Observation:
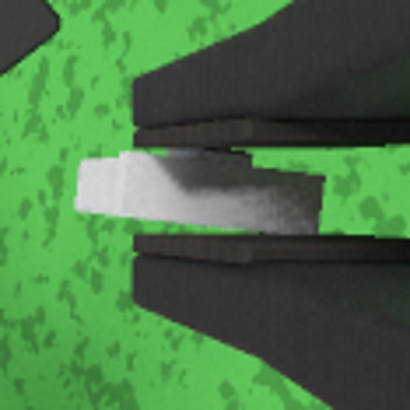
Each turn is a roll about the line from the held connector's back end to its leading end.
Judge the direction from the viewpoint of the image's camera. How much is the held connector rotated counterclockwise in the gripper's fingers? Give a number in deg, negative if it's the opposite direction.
-6.8
